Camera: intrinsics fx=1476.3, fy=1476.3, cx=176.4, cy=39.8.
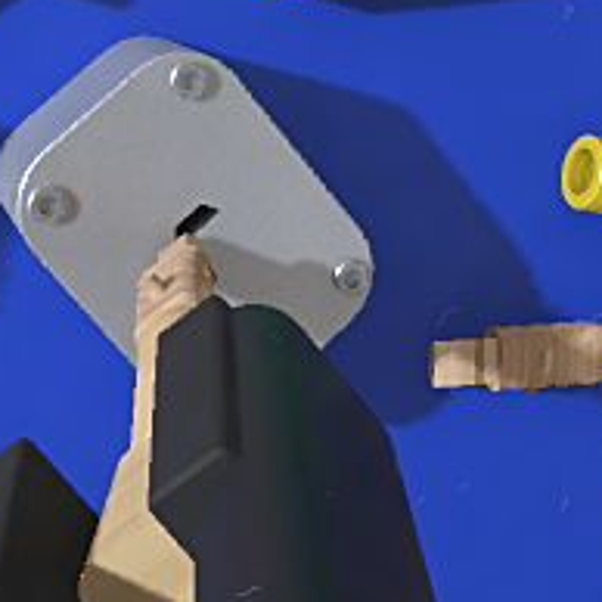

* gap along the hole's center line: 2.0 mm
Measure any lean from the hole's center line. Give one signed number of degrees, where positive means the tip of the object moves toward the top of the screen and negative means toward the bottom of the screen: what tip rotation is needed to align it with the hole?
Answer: -7
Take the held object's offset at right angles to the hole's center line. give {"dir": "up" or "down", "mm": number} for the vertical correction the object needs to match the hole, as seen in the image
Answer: {"dir": "up", "mm": 3.1}
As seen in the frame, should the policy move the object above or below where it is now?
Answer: Above
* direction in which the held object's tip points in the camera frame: [0.01, -0.21, 0.98]
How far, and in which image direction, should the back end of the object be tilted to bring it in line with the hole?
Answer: 15° to the right
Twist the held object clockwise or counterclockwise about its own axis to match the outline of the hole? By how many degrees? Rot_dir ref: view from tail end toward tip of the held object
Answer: 0°
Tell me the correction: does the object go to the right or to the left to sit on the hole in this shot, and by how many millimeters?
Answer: To the right, 2.8 millimeters
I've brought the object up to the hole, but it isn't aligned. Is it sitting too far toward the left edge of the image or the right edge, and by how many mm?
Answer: The left edge, 2.8 mm
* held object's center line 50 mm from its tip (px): (172, 424)
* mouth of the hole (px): (193, 222)
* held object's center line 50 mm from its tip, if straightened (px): (297, 362)
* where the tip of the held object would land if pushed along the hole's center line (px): (173, 246)
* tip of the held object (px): (177, 249)
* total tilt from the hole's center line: 16°
